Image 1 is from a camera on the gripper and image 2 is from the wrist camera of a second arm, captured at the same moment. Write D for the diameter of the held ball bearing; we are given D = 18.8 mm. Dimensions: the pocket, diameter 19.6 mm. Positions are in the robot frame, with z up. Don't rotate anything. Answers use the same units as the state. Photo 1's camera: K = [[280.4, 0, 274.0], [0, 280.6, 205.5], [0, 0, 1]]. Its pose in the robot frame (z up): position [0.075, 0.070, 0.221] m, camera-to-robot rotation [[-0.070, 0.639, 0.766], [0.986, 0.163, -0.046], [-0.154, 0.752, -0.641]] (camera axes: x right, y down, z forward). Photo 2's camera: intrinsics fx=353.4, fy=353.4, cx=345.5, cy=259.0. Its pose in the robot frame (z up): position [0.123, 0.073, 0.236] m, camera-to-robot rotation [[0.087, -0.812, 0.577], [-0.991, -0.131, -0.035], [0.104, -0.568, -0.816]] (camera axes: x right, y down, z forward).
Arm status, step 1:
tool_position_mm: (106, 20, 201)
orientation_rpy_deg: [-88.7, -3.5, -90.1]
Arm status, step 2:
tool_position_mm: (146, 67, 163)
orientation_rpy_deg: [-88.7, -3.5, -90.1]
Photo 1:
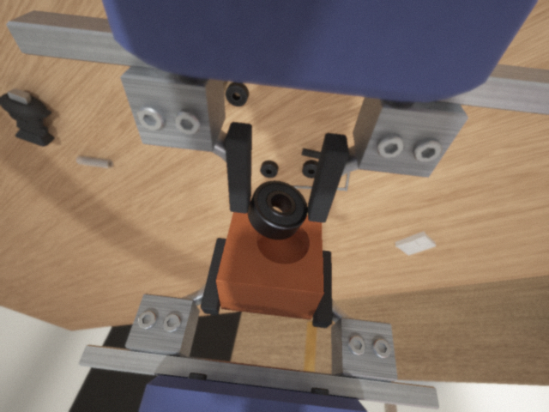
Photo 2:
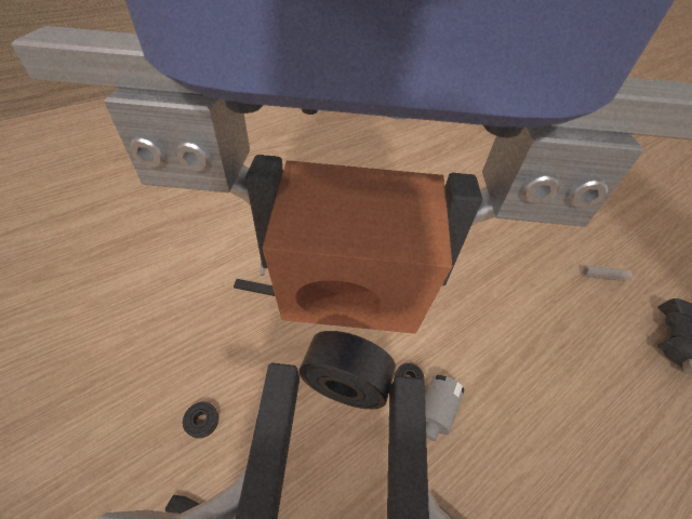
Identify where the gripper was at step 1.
(106, 20, 201)
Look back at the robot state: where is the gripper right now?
(146, 67, 163)
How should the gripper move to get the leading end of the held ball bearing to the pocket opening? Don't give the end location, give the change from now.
(11, 5, 2)
